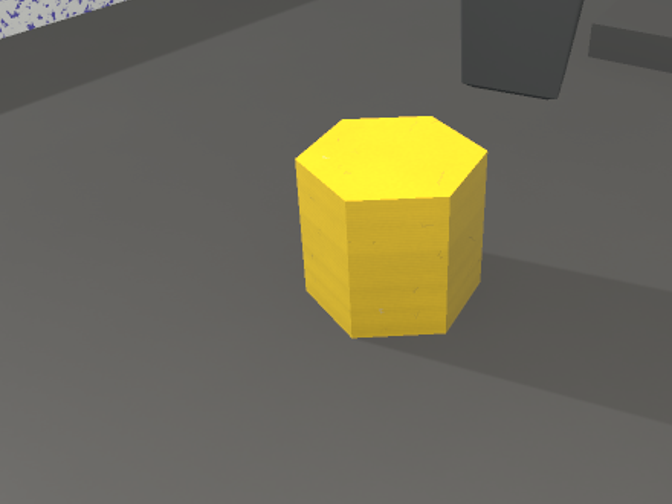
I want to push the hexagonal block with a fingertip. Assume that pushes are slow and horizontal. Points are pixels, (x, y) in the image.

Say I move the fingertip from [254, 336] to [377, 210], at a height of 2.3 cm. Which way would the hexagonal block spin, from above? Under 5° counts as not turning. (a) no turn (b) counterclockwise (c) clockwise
a
